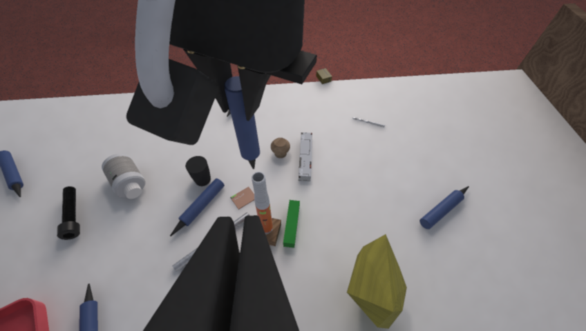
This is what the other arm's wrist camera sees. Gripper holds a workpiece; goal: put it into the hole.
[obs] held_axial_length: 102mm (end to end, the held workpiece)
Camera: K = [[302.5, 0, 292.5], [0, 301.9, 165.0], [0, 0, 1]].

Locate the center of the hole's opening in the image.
(258, 177)
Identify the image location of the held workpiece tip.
(253, 168)
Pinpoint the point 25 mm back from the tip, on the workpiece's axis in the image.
(250, 152)
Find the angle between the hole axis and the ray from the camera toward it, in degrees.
33.8°
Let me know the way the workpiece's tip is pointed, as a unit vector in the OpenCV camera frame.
[0.01, 0.59, 0.81]
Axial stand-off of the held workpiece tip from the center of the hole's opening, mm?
14.4 mm
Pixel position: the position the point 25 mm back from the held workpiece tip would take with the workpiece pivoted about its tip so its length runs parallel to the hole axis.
(250, 152)
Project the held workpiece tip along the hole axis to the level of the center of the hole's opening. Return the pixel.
(255, 176)
